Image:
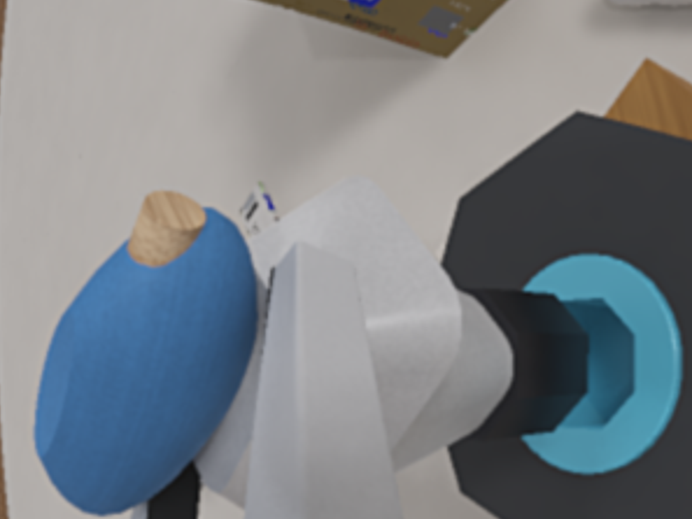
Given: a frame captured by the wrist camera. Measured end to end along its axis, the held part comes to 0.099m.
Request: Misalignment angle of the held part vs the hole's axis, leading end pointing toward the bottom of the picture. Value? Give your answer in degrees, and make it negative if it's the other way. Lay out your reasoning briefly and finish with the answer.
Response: Leading end at [536, 362]
50 mm back along its center line: [340, 368]
If it were straight, that would be at [340, 357]
The difference has a component of 11.4 px toward the bottom of the picture
At about 6.12 px/mm, that's 11.4 / 6.12 = 1.9 mm
Its rear end leans asin(1.9 / 50) = 2° that way, so its leading end points toward the top of the picture
So: -2
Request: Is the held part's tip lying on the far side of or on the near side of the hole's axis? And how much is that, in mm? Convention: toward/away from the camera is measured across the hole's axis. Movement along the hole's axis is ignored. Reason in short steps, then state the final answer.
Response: Leading end at [536, 362], hole at [580, 363]
Gap along the axis ≈ 15.9 mm
Pushed straight in, it lands at [581, 363]
Its miss has a component of 1.3 px to the near side
Scale that way ≈ 3.68 px/mm
Offset = 1.3 / 3.68 = 0.4 mm
So: 0.4 mm to the near side
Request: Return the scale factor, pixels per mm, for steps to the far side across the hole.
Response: 3.7
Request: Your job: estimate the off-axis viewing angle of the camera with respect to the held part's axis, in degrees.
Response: 39
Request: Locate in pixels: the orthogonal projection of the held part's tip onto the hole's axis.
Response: [534, 361]
